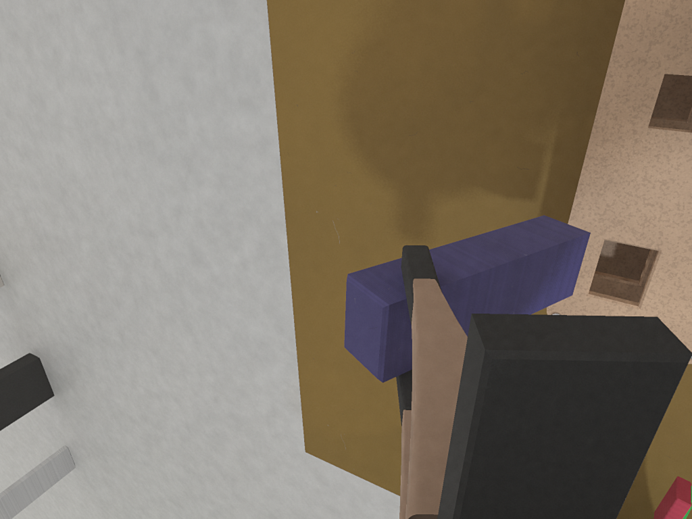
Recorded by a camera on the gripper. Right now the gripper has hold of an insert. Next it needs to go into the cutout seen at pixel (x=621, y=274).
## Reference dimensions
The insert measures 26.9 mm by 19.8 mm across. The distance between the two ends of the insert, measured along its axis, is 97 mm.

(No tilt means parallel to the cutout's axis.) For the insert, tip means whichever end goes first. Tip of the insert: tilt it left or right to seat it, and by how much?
Left by 27°
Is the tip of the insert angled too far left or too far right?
Too far right
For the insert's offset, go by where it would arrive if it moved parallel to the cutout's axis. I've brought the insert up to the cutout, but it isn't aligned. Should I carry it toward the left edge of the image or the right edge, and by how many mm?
The right edge, 23.8 mm
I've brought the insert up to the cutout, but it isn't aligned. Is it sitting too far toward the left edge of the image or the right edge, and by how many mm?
The left edge, 23.8 mm
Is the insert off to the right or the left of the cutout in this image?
The left
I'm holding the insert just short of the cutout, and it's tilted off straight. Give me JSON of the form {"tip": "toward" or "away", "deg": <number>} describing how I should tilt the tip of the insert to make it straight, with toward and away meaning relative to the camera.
{"tip": "toward", "deg": 3}
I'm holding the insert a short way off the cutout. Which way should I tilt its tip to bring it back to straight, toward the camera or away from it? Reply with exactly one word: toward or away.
toward
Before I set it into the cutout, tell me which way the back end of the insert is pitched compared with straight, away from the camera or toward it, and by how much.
Toward the camera by 3°
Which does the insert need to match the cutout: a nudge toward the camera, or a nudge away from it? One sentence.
It needs a nudge away from the camera.
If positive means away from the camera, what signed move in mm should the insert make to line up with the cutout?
+17.0 mm
